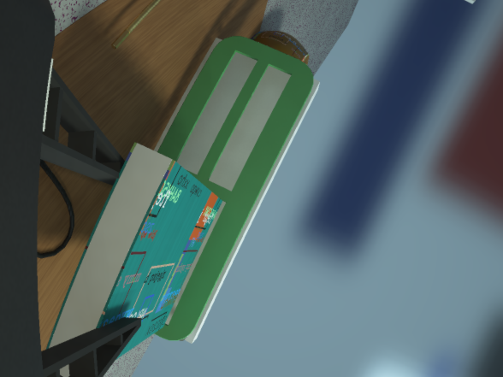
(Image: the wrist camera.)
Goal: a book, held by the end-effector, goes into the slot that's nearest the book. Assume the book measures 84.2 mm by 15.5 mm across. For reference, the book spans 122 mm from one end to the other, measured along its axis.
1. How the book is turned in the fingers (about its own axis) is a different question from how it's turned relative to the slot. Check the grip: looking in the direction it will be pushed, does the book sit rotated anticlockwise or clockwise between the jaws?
It sits rotated clockwise between the jaws.
